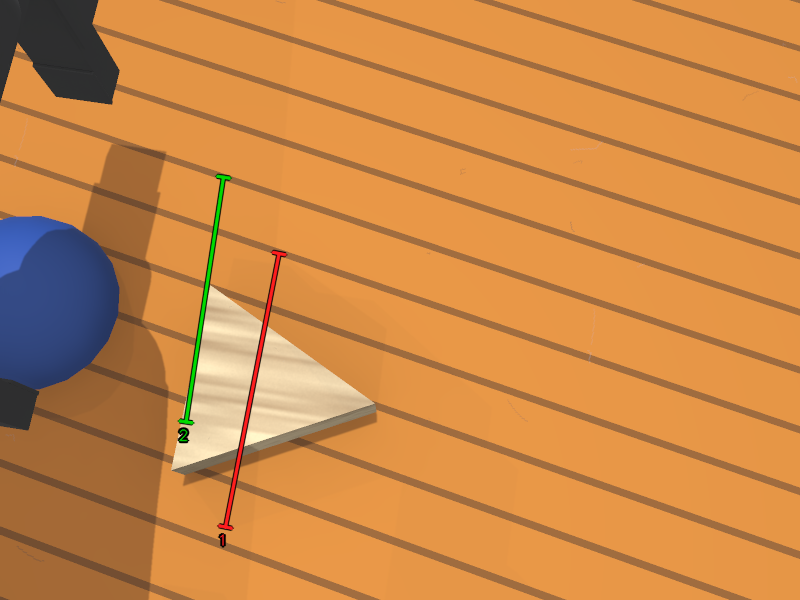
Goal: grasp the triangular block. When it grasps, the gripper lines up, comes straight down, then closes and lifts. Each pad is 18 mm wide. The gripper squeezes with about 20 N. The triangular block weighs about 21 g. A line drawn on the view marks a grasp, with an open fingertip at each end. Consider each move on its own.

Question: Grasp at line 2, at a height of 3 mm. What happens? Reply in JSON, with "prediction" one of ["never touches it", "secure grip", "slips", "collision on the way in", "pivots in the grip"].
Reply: {"prediction": "collision on the way in"}

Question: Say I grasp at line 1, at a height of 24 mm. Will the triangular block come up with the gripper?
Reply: No.
